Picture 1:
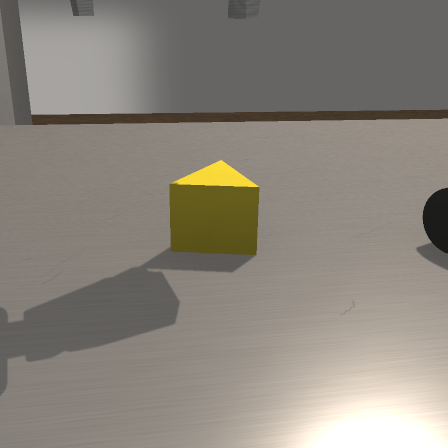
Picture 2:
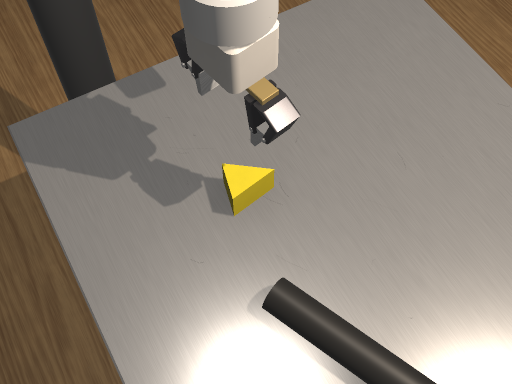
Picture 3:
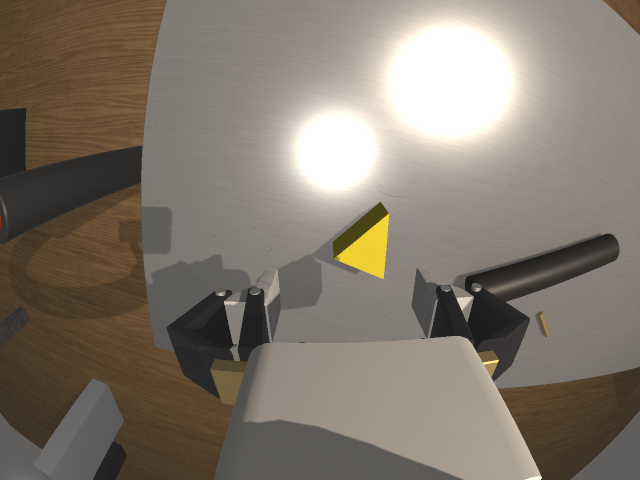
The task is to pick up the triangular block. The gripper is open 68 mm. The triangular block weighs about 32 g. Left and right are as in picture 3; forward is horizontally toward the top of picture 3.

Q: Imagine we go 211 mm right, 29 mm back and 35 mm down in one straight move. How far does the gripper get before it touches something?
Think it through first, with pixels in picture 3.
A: Path of the gripper's tip: [347, 289] to [581, 286]
Height above the table: 108 mm to 74 mm
Nothing is in the way.
Answer: All the way
